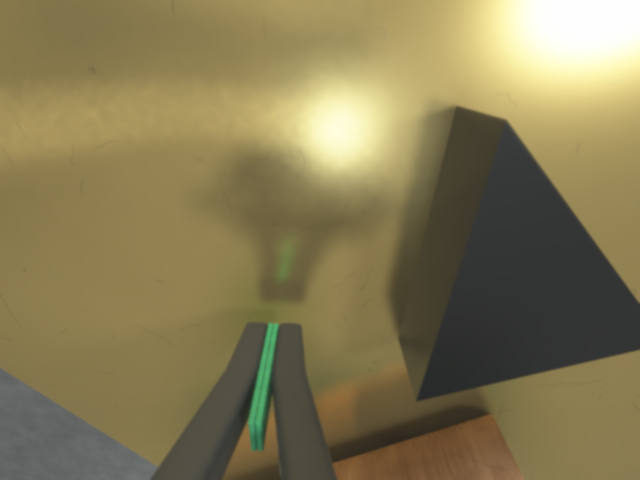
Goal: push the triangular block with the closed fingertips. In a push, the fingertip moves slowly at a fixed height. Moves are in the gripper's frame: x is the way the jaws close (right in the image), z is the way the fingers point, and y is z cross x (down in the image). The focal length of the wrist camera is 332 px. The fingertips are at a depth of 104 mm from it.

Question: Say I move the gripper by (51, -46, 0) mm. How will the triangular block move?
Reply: It slides, and turns clockwise by about 25° (seen from above).

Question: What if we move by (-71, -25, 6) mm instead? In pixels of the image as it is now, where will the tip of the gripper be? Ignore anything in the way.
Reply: (30, 249)

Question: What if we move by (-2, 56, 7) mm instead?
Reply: (277, 424)

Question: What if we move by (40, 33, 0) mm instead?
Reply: (390, 406)

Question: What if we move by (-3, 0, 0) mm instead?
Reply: (263, 335)
